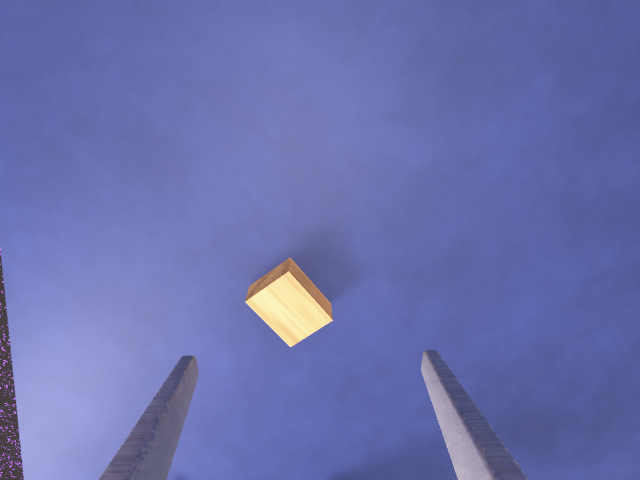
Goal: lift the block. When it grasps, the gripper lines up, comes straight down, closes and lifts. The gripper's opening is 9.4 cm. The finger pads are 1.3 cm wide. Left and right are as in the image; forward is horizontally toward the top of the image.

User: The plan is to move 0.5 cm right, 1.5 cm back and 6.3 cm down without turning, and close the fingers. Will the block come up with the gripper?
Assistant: Yes
